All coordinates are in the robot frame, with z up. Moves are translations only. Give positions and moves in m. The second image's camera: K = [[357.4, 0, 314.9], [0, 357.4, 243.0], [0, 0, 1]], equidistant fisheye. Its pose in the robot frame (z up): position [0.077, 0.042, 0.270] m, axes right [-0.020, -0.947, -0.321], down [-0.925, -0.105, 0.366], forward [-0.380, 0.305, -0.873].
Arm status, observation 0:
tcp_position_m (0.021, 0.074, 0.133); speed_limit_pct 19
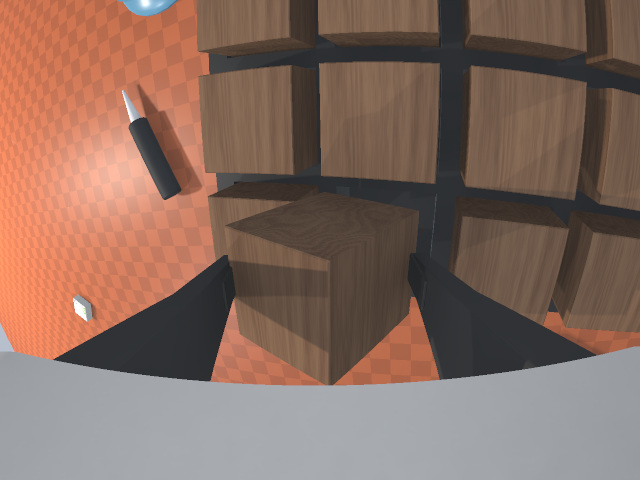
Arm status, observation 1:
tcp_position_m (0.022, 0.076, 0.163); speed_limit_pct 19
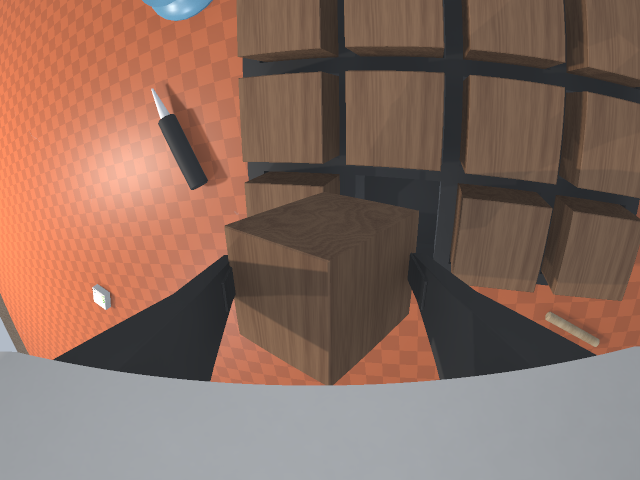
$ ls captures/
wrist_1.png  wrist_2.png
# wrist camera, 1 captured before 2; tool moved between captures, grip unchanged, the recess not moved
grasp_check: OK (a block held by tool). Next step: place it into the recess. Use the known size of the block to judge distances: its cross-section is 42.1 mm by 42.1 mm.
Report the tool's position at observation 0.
(0.021, 0.074, 0.133)
